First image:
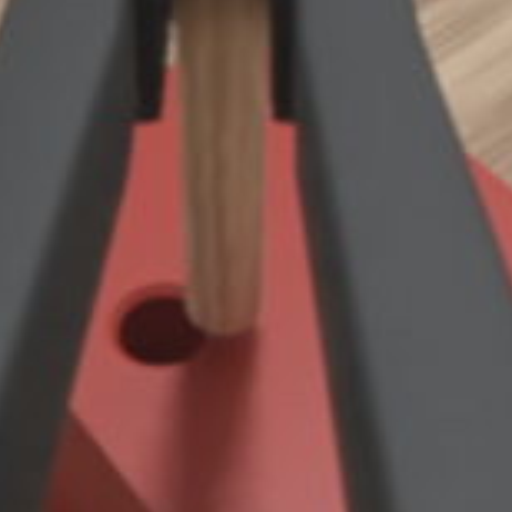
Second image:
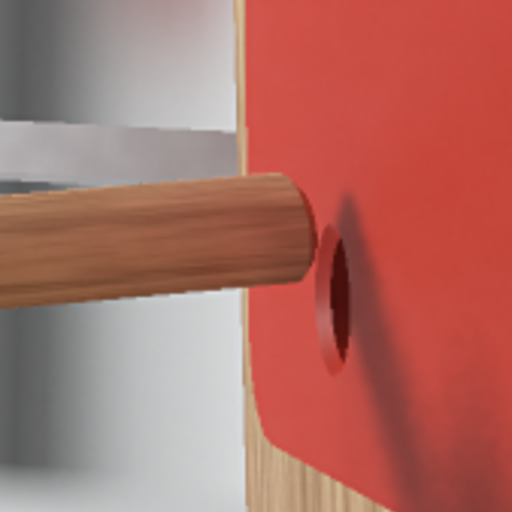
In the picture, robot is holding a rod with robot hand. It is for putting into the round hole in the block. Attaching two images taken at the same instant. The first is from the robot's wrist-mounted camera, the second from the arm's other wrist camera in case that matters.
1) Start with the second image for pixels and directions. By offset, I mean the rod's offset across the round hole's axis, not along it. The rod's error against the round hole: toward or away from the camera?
Toward
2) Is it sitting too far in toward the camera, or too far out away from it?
Too far in toward the camera
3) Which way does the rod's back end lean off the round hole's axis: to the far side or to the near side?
Near side
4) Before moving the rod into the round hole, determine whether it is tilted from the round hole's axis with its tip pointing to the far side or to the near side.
Far side
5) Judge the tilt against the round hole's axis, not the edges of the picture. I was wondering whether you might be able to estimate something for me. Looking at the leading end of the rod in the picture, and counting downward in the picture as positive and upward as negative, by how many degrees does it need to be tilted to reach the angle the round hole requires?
+8°
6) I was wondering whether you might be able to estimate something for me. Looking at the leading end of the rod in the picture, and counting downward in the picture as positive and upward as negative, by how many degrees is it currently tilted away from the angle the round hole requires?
-8°
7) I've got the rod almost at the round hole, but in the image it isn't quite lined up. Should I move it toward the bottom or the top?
bottom
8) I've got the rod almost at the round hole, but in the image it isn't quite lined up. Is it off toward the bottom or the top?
top
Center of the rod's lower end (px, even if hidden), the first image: (224,303)
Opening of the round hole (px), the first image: (161,323)
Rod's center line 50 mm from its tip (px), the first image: (221,42)
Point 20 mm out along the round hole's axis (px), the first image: (155,195)
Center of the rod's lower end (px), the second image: (298,226)
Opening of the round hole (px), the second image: (332,299)
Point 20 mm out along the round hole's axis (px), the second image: (87,284)
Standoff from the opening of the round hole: 3.6 mm
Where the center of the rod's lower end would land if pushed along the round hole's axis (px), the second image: (343,229)
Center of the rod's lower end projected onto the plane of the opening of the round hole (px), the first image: (224,325)
